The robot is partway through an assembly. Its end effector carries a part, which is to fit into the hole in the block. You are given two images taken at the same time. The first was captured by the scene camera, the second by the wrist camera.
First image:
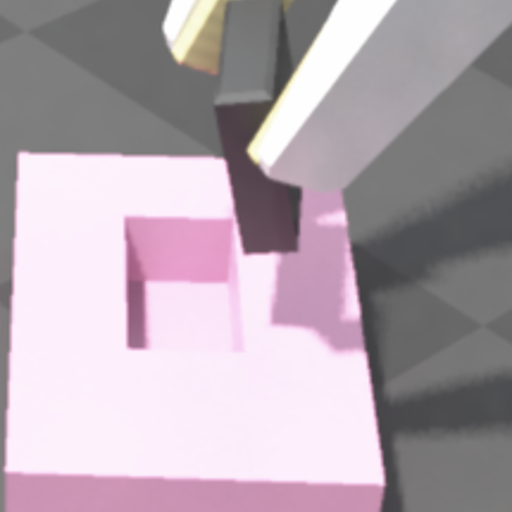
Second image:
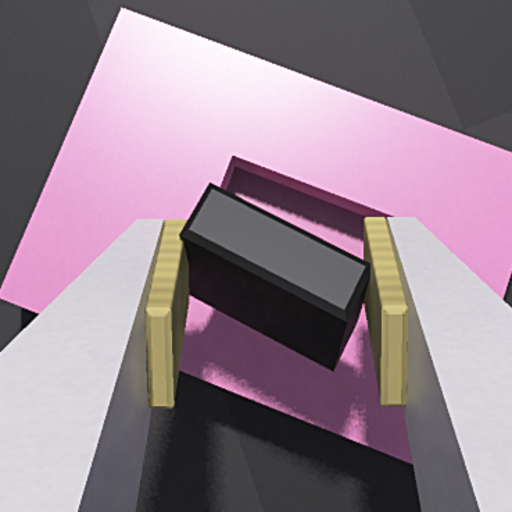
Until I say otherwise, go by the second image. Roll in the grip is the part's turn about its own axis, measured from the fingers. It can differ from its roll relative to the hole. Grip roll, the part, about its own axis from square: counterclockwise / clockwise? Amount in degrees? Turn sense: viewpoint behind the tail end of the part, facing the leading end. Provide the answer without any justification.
clockwise, 28°
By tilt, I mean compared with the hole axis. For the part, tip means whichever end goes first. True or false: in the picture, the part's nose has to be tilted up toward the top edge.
True
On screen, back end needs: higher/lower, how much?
Lower, 13°
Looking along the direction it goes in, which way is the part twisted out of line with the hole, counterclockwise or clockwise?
It's twisted 7° clockwise out of line.
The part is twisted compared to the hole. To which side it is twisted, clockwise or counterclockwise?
Clockwise
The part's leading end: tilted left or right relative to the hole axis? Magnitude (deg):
left, 1°
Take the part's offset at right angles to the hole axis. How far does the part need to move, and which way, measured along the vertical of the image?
8 mm toward the top
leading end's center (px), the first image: [275, 204]
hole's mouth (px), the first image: [182, 281]
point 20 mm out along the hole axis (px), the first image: [194, 124]
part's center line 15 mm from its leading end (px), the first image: [255, 88]
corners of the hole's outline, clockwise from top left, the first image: [123, 215], [233, 218], [244, 352], [126, 349]
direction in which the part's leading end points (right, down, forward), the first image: [0.24, 0.72, 0.65]
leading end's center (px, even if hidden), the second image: [273, 310]
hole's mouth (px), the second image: [307, 240]
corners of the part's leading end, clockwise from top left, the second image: [218, 259], [348, 326], [330, 364], [198, 294]
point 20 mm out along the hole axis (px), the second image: [312, 222]
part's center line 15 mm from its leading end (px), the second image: [275, 266]
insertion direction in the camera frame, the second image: [0.00, 0.27, 0.96]
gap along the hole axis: 11 mm
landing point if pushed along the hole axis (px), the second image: [273, 313]
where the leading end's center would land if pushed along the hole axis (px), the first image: [266, 288]
